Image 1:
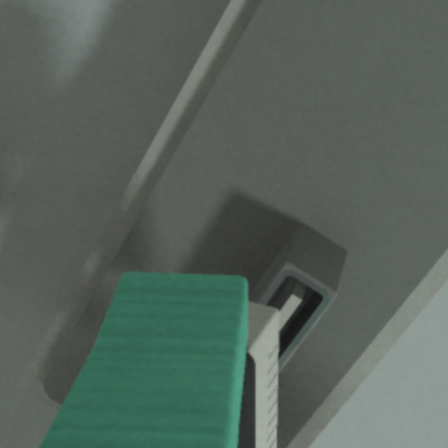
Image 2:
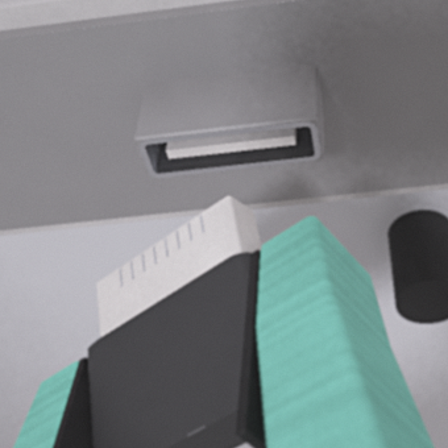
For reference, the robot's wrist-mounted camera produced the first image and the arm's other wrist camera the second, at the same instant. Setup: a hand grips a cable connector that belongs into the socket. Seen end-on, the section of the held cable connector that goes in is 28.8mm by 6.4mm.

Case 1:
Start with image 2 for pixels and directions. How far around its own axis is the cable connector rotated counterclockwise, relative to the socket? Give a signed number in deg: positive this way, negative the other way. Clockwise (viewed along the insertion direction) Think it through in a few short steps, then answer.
Across its leading end, its midline runs from x=109, y=289 to x=242, y=202
Matched to the socket, that would run from x=85, y=269 to x=260, y=226
So it's rolled about 28° counterclockwise
=> +28
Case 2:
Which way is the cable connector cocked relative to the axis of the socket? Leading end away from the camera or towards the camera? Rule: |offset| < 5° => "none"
none
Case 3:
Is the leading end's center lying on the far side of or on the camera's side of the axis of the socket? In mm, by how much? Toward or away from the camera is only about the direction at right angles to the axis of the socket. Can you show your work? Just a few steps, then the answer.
Image 2: leading end at x=173, y=247, socket at x=230, y=150
Image 1: leading end at x=257, y=385, socket at x=260, y=348
Let g be the gap along the axis, d the offset away from image 2's camera, and s the offset to the right in image 2
s ≈ -7.8 mm
In image 2 it looks 16.3 mm out along the axis: 0.66 g + 0.75 d + 0.03 s = 16.3
In image 1 it looks 5.1 mm out along the axis: 0.55 g - 0.42 d + 0.72 s = 5.1
Solving: g = 21.7 mm, d = 2.9 mm
=> far side, 2.9 mm
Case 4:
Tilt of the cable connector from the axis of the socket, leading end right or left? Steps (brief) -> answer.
Leading end at x=173, y=247
30 mm back along its center line: x=198, y=419
If it were straight, that would be at x=150, y=412
The difference has a component of 47.8 px right
At about 7.38 px/mm, that's 47.8 / 7.38 = 6.5 mm
Its rear end leans asin(6.5 / 30) = 13° that way, so its leading end points left
=> left
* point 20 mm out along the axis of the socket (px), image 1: x=234, y=417
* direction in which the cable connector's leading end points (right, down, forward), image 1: [0.35, -0.55, 0.76]
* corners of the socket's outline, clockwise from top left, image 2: x=143, y=144, x=310, y=125, x=315, y=156, x=154, y=174
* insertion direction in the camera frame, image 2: [-0.01, -0.73, 0.68]
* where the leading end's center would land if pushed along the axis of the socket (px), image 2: x=185, y=157
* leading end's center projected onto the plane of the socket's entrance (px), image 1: x=283, y=312
